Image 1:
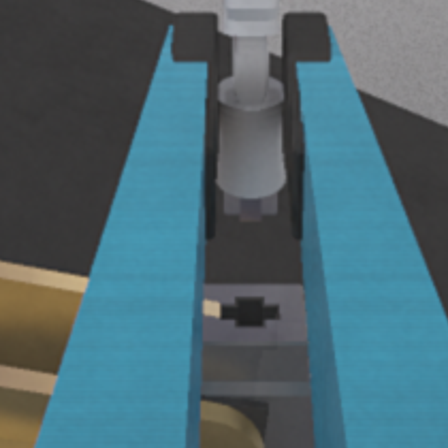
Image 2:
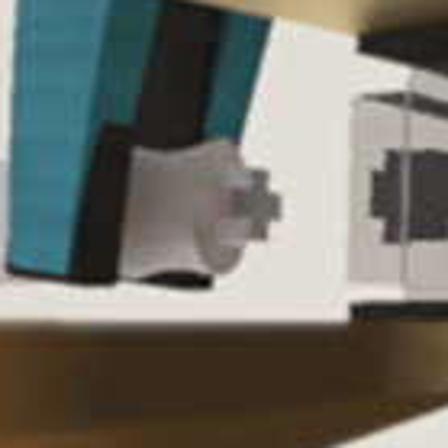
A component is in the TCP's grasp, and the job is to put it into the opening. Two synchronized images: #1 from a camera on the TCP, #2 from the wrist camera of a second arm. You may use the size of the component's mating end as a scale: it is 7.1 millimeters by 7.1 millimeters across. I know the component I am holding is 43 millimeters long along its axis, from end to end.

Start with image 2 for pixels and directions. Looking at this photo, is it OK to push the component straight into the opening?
Yes. It's lined up and straight, so slide it straight in.
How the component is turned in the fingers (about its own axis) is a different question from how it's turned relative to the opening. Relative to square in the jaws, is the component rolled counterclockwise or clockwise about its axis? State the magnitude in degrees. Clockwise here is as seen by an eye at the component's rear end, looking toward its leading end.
0 deg
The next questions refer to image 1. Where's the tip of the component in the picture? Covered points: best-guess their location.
[250, 209]
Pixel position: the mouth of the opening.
[249, 311]
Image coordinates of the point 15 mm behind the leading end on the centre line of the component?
[250, 106]
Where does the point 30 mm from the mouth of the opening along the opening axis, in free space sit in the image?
[250, 111]
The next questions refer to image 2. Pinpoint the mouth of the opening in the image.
[396, 197]
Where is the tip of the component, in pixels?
[260, 204]
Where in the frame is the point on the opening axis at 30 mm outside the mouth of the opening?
[152, 212]
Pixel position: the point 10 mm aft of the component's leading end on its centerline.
[183, 209]
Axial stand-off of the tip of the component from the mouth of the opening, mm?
15.7 mm
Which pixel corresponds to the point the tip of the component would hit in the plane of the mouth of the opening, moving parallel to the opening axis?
[396, 196]
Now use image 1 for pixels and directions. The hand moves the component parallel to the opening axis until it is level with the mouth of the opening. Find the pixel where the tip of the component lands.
[250, 312]
